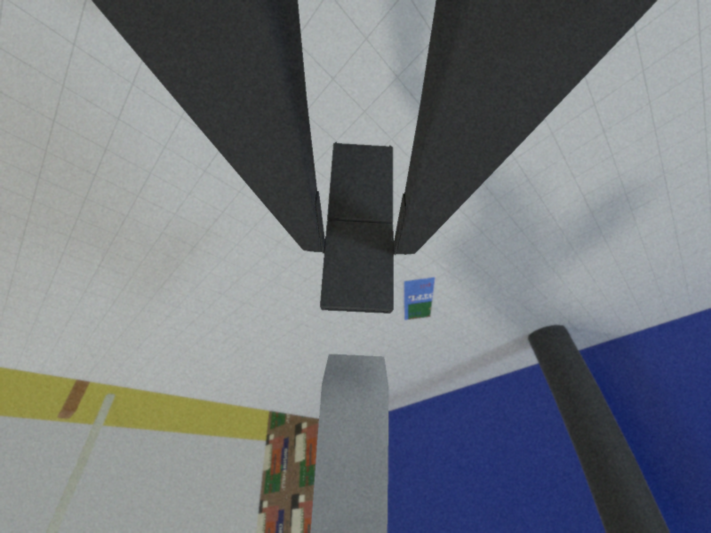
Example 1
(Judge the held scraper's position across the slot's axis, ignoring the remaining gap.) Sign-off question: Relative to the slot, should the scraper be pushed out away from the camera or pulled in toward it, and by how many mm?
Out away from the camera, 3 mm
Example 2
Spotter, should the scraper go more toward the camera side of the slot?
No
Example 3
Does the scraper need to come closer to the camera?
No.
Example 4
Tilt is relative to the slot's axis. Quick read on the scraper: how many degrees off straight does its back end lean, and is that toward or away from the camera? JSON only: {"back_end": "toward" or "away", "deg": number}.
{"back_end": "away", "deg": 3}
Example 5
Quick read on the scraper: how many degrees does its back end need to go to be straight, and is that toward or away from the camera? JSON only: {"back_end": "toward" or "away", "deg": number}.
{"back_end": "toward", "deg": 3}
